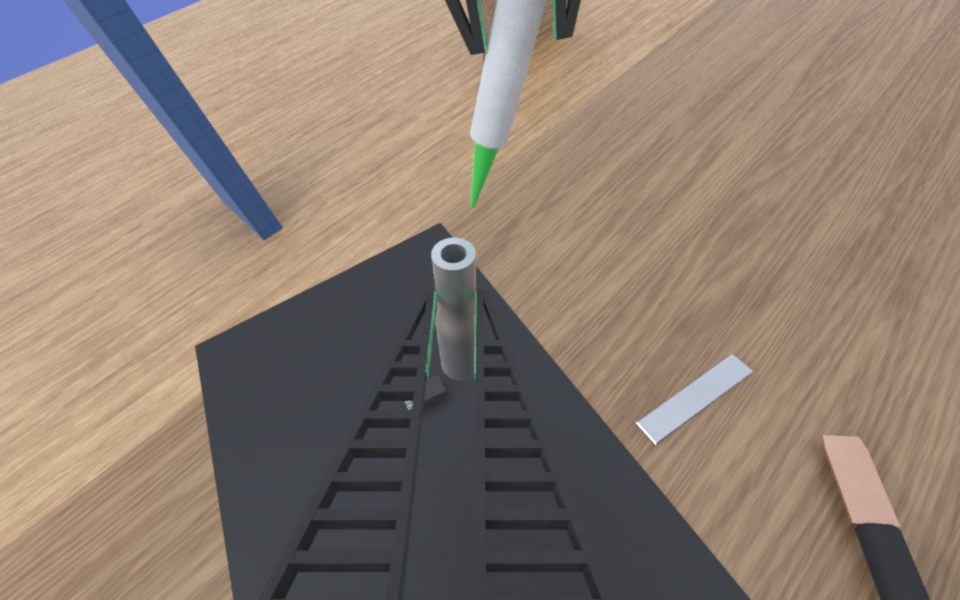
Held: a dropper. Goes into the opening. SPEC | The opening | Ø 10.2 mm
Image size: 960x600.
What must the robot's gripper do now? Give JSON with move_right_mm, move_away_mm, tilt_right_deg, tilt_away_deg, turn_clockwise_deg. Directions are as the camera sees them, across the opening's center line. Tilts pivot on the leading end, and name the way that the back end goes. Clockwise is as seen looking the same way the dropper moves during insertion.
{"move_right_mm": -8.2, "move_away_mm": -20.0, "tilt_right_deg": -12, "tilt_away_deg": -3, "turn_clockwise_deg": 0}
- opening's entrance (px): (453, 253)
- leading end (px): (472, 206)
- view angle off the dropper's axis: 54°
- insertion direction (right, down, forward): [0.00, 0.60, 0.80]
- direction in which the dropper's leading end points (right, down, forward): [-0.20, 0.64, 0.74]
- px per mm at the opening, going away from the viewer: 1.9
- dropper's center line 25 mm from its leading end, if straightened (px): (471, 151)
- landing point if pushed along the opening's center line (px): (472, 217)
